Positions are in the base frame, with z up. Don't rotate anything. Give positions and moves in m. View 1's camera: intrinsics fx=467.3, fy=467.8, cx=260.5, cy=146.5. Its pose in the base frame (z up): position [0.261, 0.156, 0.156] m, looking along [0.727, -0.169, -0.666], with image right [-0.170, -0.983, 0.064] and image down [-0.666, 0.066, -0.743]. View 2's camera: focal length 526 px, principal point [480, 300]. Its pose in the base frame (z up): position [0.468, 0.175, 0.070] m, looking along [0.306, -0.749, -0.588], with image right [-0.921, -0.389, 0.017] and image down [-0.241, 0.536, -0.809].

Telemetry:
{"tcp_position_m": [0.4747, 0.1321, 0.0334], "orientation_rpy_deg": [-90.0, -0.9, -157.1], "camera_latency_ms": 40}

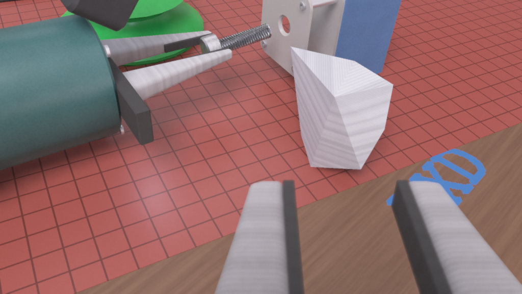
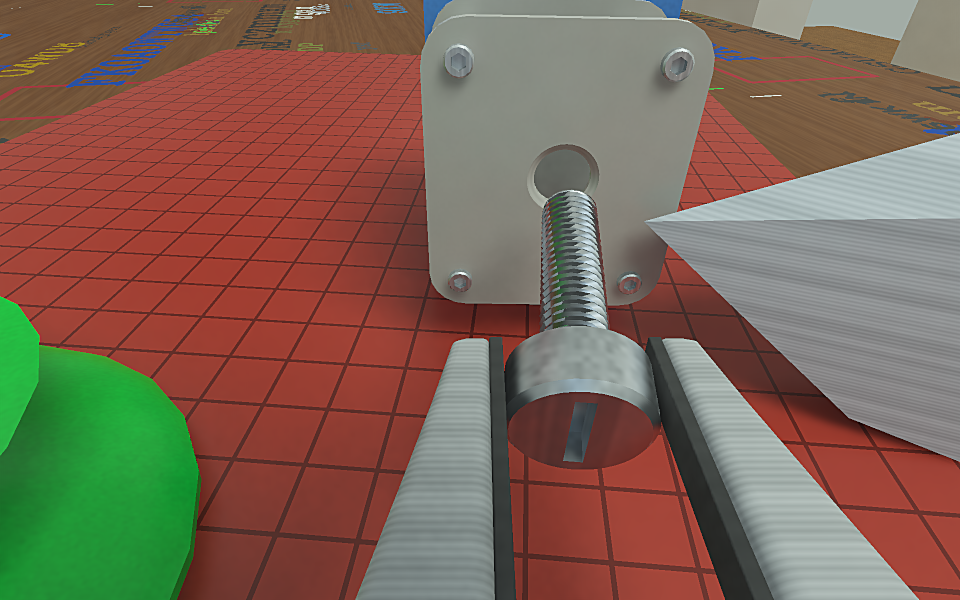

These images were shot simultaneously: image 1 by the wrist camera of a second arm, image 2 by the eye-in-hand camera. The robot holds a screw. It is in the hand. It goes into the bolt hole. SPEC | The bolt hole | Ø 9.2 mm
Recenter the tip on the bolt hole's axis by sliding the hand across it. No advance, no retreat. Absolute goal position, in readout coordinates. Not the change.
[0.4744, 0.1320, 0.0341]
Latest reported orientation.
[-90.0, -0.9, -157.1]
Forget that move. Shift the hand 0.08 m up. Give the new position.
[0.4747, 0.1321, 0.1134]
